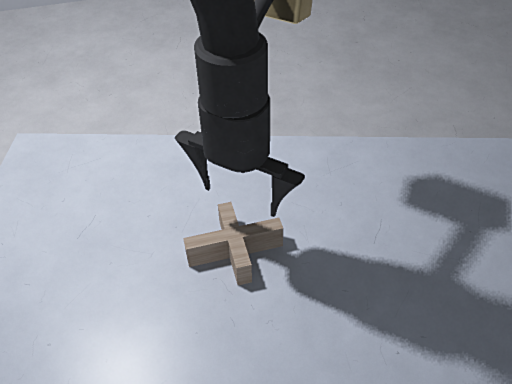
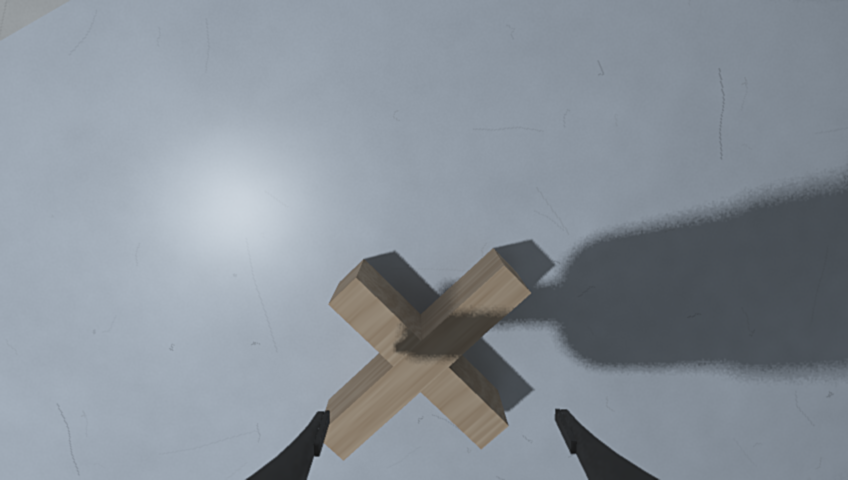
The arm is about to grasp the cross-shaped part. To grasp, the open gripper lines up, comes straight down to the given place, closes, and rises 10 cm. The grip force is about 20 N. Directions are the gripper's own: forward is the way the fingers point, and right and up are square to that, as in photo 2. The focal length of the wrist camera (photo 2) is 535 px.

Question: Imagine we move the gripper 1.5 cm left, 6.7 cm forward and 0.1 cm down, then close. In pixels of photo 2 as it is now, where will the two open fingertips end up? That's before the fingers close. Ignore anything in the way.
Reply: (321, 339) and (483, 338)

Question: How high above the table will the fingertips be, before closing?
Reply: 1.2 cm

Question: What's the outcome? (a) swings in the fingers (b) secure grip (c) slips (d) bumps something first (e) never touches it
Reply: b
